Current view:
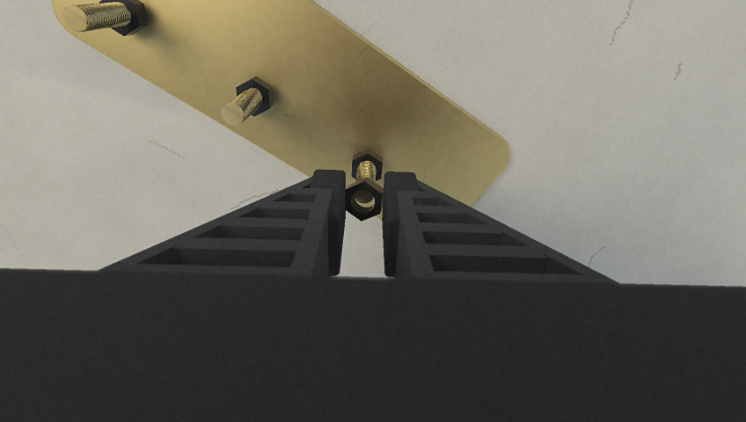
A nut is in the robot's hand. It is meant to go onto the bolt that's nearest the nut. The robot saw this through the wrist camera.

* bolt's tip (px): [364, 194]
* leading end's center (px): [366, 196]
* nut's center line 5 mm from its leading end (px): [362, 201]
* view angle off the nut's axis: 19°
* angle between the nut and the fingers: 13°
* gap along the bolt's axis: 2.6 mm
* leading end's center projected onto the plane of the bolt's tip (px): [366, 192]
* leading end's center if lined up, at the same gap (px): [363, 199]
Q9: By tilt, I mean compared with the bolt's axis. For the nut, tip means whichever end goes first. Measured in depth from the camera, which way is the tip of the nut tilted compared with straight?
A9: Away from the camera
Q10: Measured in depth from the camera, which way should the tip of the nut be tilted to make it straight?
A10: Toward the camera
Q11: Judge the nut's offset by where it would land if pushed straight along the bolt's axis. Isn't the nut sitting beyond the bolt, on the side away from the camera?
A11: No
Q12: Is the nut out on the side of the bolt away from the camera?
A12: No
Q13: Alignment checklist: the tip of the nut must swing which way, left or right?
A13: left
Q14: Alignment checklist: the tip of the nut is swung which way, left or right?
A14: right
